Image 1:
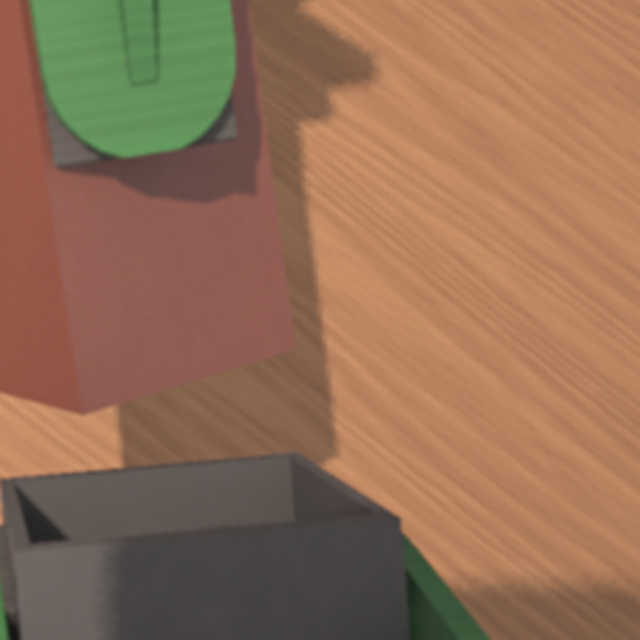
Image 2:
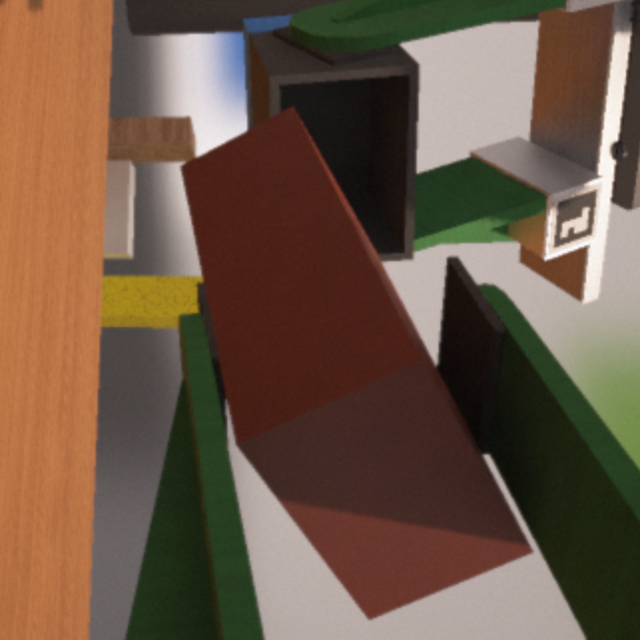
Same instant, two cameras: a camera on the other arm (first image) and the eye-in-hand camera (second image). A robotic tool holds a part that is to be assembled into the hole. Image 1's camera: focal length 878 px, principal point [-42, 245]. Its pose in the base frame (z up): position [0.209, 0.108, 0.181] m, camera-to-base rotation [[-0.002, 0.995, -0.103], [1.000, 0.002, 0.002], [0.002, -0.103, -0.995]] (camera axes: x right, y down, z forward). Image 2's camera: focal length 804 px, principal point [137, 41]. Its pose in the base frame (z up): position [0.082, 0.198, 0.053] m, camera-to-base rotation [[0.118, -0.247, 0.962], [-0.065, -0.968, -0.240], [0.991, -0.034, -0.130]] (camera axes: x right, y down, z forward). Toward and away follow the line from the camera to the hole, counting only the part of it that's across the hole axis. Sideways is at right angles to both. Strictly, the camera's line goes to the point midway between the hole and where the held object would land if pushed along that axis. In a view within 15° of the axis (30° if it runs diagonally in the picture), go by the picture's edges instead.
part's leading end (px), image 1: [143, 370]
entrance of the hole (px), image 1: [174, 495]
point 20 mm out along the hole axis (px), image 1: [162, 333]
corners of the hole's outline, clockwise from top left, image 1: [12, 480], [289, 456], [376, 513], [29, 544]
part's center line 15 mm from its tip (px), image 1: [127, 264]
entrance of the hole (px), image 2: [344, 172]
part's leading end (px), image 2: [281, 211]
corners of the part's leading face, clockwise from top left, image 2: [179, 165], [293, 106], [377, 254], [272, 305]
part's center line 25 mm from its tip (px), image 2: [319, 310]
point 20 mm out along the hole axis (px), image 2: [374, 228]
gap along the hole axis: 13.0 mm
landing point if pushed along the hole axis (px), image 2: [269, 175]
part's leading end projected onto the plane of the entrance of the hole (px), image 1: [150, 464]

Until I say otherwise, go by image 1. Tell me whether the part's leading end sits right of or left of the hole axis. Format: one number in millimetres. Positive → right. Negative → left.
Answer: -2.8

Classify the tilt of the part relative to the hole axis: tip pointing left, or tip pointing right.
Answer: right

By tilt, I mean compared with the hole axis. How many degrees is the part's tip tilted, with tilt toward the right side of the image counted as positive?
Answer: 4°

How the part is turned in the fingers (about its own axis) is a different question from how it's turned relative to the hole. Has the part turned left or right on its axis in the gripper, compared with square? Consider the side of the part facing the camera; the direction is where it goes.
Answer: right

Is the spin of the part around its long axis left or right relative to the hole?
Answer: right

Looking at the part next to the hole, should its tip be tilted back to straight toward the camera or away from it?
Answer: Its tip should be tilted back toward the camera.

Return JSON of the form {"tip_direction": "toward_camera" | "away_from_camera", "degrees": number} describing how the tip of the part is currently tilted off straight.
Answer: {"tip_direction": "away_from_camera", "degrees": 3}

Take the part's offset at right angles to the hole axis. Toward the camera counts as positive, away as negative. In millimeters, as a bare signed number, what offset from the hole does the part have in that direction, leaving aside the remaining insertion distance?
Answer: -14.0
